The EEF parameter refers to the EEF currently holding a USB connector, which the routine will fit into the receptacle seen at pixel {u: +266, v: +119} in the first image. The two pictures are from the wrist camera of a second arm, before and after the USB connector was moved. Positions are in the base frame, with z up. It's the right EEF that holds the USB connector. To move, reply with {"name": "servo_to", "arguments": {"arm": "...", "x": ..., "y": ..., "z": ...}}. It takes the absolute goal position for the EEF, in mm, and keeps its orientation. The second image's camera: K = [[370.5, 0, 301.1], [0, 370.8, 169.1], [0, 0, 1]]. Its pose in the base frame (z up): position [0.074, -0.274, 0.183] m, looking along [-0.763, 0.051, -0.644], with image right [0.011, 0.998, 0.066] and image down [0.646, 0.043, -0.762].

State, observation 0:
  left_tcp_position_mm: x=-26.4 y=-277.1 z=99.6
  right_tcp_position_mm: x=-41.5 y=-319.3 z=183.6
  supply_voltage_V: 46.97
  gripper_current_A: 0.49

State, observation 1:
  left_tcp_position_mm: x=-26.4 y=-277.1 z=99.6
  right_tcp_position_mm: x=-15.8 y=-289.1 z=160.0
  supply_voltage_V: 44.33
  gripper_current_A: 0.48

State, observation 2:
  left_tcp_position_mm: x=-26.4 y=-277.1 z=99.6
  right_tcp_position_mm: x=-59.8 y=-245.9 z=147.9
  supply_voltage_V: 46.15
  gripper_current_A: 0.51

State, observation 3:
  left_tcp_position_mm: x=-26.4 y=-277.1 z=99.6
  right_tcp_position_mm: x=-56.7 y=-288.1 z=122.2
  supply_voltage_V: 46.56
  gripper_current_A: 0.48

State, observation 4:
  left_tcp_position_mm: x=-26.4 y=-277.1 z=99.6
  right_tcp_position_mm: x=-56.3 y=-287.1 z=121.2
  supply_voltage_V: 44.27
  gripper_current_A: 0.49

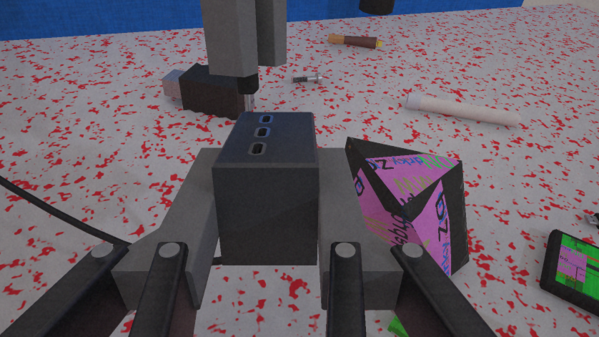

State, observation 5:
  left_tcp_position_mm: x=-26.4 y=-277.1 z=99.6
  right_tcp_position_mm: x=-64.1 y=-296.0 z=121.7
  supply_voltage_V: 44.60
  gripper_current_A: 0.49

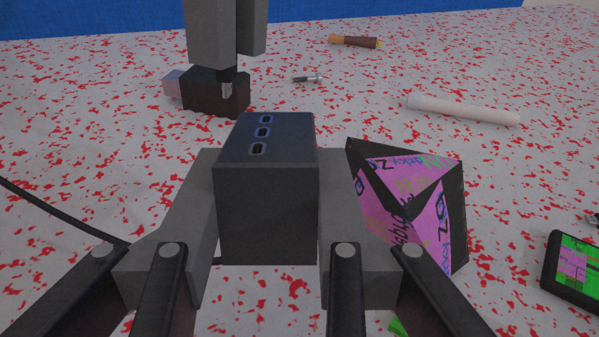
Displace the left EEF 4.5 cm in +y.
{"name": "servo_to", "arguments": {"arm": "left", "x": -26.4, "y": -232.1, "z": 99.6}}
